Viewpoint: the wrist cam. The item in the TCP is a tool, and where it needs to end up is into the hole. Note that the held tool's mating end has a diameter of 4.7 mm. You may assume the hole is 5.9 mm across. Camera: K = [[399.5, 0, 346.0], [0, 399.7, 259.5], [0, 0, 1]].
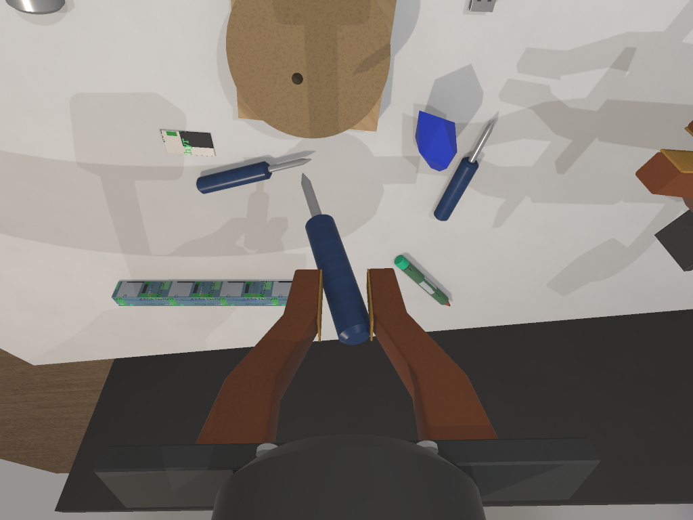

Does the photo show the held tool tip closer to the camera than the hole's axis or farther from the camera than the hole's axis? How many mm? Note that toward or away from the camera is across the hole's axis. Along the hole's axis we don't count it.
29.5 mm farther
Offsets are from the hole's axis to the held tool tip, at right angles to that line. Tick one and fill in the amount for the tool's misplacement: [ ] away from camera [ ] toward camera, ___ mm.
Away from camera, 29.5 mm
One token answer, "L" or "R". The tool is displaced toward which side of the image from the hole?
R
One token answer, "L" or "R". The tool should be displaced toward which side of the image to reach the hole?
L
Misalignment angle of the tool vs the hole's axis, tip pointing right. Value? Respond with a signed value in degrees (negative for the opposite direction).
-18.6
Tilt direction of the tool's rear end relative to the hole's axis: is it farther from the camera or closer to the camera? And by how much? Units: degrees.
9.4° farther
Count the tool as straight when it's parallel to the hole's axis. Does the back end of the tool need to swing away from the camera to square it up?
No
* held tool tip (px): [302, 173]
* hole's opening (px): [297, 78]
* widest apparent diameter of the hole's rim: 12 px
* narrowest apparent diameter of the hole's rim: 11 px
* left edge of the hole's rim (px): [291, 77]
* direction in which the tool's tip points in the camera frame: [-0.28, -0.77, 0.58]
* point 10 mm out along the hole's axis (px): [295, 84]
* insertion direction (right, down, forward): [-0.01, -0.62, 0.78]
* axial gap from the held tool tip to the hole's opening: 43.5 mm
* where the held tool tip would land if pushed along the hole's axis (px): [308, 138]
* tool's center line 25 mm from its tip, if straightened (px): [298, 199]
